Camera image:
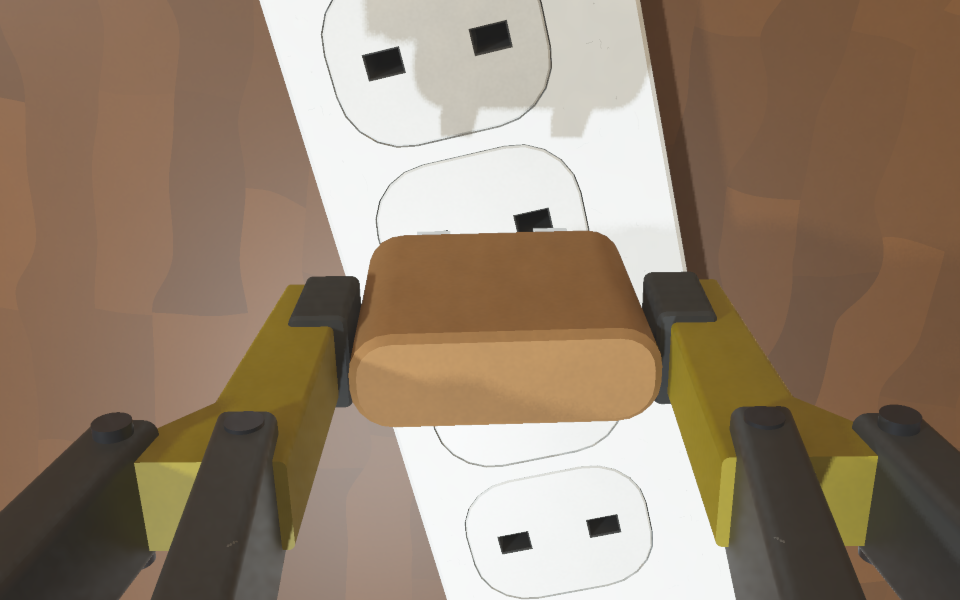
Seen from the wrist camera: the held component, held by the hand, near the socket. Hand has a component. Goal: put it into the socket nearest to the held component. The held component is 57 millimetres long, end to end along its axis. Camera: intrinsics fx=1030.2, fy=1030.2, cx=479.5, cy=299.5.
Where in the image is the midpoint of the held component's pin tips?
[491, 238]
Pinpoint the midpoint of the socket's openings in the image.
[483, 234]
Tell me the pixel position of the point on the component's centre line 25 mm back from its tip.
[497, 290]
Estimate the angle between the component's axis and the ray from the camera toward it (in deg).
21
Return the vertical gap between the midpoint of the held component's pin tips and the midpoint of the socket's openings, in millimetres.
23.1
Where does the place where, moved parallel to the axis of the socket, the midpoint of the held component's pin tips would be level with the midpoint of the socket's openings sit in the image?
[492, 201]
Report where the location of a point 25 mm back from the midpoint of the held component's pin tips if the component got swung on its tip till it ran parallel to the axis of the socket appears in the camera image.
[491, 289]
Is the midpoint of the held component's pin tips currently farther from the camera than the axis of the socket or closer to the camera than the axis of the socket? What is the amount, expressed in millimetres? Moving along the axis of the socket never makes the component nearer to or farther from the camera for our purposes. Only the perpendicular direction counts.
7.4 mm closer
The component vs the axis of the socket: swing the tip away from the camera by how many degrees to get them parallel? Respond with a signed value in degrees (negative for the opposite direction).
+1
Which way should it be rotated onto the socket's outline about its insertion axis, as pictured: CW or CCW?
CCW
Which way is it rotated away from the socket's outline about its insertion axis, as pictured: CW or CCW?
CW
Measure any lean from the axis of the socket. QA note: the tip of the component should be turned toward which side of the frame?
Right
